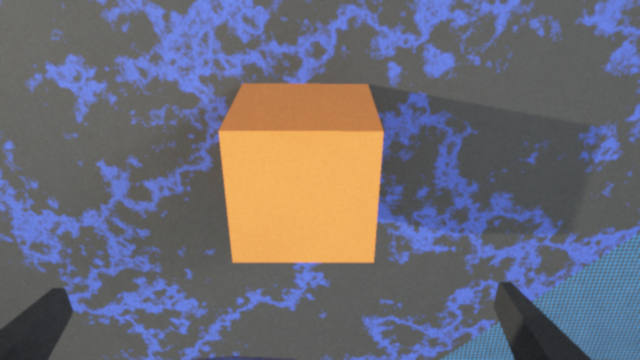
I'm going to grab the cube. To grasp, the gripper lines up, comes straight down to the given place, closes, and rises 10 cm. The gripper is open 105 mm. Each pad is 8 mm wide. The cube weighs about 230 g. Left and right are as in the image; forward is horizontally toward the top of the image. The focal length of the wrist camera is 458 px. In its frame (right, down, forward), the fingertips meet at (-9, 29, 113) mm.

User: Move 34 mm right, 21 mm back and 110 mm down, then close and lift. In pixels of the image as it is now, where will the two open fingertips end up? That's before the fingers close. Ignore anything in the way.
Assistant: (260, 172) and (479, 169)

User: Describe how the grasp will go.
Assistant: A finger hits the cube on the way in.

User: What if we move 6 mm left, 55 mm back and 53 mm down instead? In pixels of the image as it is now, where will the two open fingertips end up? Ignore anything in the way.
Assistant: (151, 311) and (411, 308)

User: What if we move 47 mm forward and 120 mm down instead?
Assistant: (174, 20) and (419, 16)

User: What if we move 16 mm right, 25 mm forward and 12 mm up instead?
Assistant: (88, 243) and (620, 235)

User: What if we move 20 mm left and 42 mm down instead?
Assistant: (69, 210) and (391, 205)

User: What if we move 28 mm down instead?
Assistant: (115, 233) and (464, 228)
